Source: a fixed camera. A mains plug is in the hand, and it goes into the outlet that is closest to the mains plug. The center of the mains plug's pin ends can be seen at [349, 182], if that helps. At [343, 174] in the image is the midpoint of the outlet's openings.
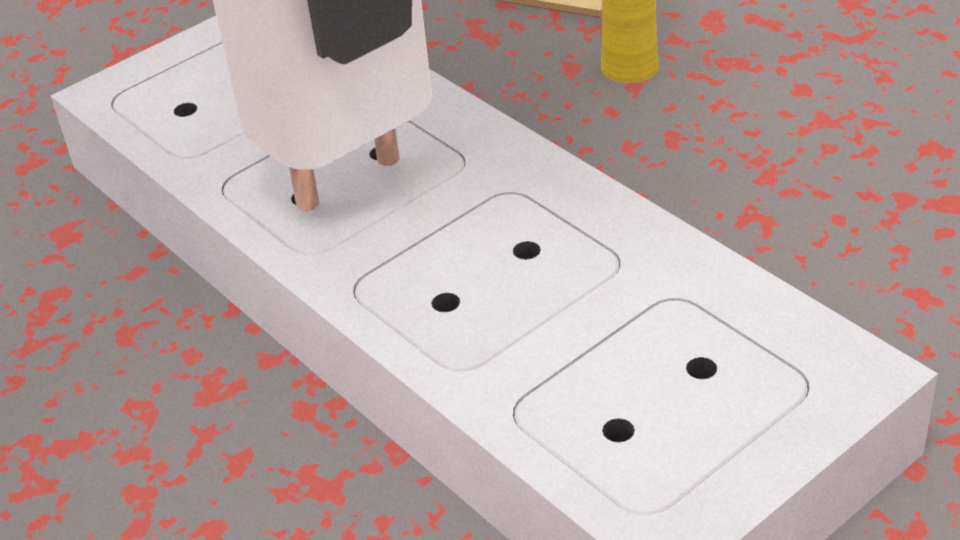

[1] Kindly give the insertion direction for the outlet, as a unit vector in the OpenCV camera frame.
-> [0.08, 0.75, 0.66]
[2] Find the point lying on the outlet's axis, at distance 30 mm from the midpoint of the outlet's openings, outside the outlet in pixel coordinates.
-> [320, 43]
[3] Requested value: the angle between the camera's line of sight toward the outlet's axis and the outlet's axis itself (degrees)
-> 53°
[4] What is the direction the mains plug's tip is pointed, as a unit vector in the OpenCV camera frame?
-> [0.07, 0.74, 0.67]
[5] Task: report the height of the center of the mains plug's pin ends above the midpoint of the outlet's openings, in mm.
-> 1.6 mm
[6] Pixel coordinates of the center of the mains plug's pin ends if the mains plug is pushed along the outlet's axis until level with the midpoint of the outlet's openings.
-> [350, 189]
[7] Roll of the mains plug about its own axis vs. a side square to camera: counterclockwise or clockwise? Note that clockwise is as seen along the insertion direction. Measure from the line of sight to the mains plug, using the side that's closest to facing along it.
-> counterclockwise
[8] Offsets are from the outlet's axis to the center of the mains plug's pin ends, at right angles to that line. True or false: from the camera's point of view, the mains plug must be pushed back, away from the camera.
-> True
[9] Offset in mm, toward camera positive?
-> 4.8 mm
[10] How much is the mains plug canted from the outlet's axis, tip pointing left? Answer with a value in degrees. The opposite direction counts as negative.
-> 0
